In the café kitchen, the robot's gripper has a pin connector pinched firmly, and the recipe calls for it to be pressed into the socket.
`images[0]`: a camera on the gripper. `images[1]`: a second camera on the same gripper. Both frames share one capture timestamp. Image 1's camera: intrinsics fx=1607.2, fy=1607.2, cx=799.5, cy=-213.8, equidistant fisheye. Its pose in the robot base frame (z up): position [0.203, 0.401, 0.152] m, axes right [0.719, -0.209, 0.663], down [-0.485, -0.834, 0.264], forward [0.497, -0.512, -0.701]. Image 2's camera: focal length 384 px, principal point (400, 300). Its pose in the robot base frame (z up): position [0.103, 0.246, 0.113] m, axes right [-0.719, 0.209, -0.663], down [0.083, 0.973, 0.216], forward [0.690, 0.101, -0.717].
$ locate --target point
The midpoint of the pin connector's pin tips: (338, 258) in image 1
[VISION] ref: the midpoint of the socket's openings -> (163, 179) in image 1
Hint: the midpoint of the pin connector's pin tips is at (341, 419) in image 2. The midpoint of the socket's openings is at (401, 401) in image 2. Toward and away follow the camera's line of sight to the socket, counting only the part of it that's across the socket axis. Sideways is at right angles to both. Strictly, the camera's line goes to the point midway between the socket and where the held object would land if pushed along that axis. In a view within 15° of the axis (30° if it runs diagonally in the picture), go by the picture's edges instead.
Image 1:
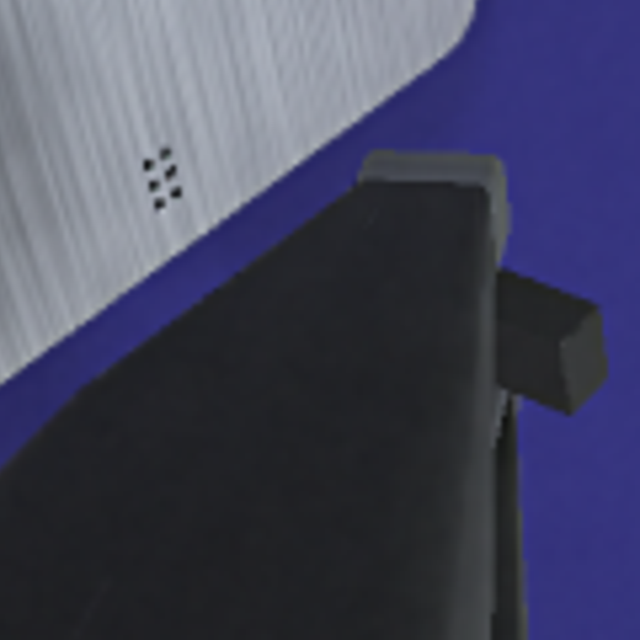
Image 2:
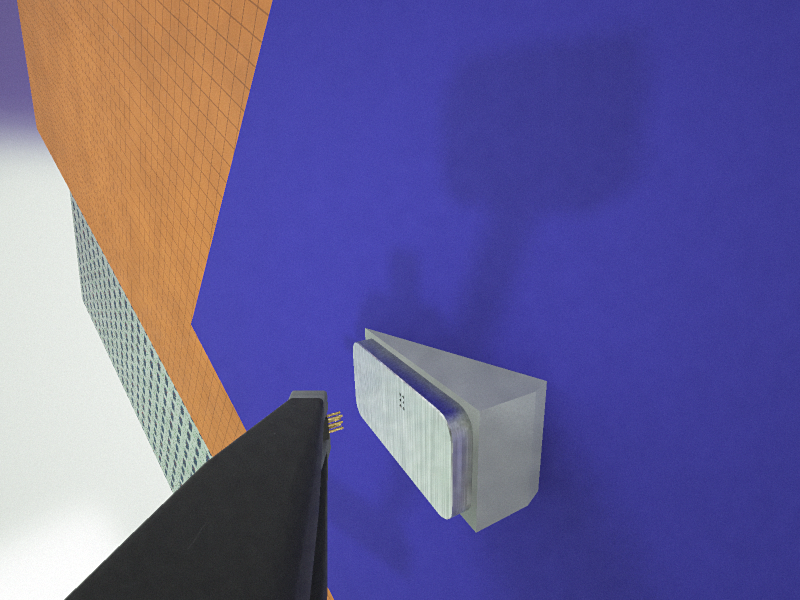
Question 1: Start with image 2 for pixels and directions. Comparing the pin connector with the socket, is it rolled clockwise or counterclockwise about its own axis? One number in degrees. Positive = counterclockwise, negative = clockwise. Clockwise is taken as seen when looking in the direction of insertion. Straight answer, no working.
0
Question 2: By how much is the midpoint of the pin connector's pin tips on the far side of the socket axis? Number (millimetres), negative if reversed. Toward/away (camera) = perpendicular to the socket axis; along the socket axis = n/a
0.0
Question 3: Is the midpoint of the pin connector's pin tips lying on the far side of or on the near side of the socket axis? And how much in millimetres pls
0.0 mm
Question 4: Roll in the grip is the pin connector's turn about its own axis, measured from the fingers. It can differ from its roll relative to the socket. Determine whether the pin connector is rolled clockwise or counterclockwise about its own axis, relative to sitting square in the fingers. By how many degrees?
4 deg counterclockwise
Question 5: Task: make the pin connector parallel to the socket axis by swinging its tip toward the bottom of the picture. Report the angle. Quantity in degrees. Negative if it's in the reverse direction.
0
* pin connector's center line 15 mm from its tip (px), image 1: (460, 310)
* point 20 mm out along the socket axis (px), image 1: (296, 240)
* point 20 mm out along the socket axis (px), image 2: (355, 415)
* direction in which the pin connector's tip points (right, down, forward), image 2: [0.88, -0.14, 0.45]
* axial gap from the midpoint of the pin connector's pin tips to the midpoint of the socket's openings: 25.7 mm
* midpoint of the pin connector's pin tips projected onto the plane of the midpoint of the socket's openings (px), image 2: (401, 401)
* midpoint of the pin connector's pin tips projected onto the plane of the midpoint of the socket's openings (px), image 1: (162, 178)
